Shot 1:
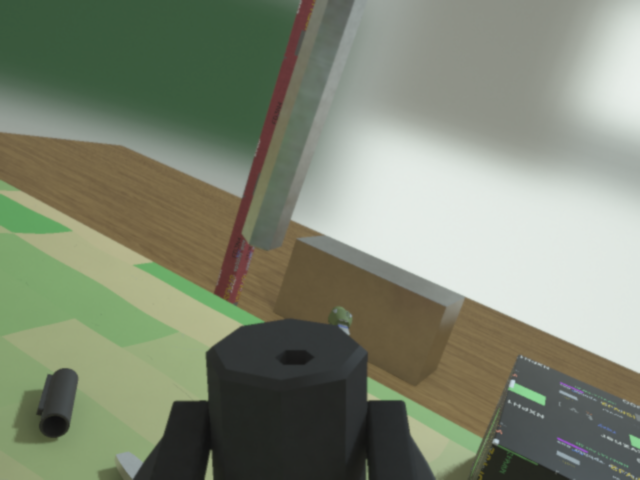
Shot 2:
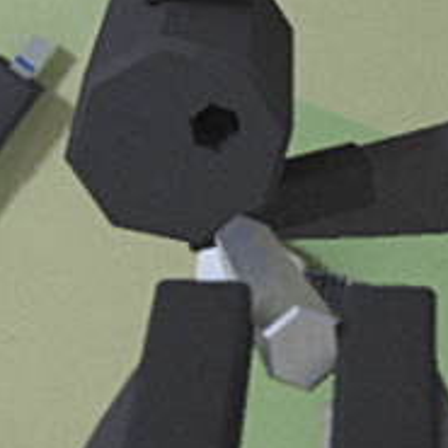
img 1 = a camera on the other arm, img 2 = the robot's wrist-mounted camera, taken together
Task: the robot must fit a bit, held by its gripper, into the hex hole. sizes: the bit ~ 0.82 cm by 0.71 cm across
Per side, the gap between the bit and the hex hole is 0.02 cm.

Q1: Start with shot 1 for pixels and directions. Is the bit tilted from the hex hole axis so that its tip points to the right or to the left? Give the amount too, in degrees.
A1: 19° left
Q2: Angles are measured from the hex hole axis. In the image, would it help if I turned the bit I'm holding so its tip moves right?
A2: Yes
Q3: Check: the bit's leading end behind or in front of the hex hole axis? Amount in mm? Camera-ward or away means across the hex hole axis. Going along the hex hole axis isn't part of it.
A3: 3.8 mm in front
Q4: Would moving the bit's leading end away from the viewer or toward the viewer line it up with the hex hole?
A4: away
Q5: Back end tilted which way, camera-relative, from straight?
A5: Toward the camera.
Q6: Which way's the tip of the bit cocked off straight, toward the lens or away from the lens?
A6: Away
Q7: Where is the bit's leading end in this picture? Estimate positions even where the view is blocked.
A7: [260, 241]
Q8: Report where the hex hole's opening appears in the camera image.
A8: [294, 357]
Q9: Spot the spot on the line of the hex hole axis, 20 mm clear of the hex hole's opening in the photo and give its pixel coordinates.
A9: [292, 268]
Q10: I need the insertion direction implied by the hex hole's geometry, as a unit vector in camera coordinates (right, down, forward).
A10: [0.01, 0.97, 0.25]
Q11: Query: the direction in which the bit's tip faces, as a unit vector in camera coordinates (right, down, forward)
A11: [-0.32, 0.86, 0.39]
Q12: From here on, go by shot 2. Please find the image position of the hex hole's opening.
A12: [215, 128]
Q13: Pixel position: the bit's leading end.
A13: [242, 243]
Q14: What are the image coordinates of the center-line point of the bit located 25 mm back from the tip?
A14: [258, 271]
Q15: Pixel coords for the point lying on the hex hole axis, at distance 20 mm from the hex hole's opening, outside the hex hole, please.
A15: [208, 187]
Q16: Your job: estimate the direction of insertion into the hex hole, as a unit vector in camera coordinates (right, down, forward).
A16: [-0.05, -0.30, 0.95]
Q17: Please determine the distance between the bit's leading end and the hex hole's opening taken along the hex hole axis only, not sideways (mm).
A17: 26.8
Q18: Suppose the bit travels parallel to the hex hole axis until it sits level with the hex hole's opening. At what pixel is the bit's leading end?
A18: [248, 159]
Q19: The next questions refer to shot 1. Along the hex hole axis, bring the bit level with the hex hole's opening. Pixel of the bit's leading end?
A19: [265, 366]
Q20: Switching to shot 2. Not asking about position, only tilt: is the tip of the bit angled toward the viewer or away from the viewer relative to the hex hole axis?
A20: away
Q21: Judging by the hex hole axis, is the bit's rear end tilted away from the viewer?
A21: no
